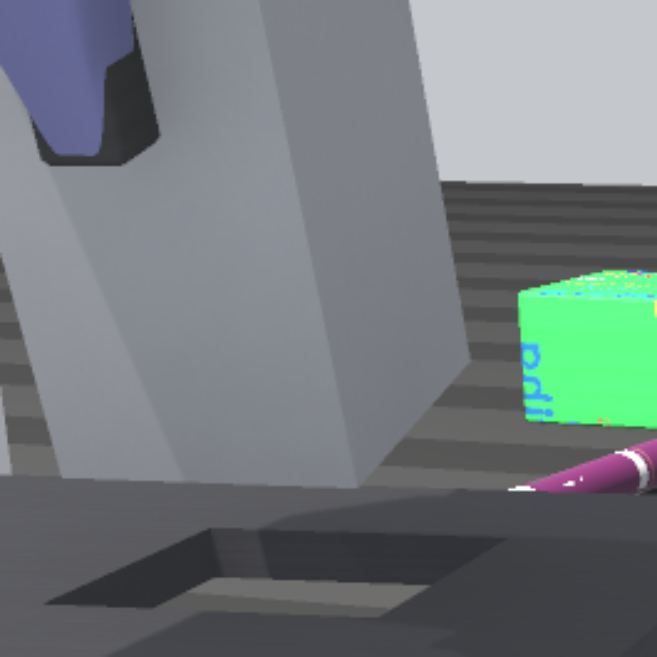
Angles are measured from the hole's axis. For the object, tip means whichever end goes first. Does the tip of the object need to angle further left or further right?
Further left
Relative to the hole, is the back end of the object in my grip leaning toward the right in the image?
No
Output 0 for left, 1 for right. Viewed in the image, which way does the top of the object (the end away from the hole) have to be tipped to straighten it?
1
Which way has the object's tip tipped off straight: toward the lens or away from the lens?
Away from the lens, by 13°.
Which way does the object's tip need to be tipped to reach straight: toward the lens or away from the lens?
Toward the lens, by 13°.
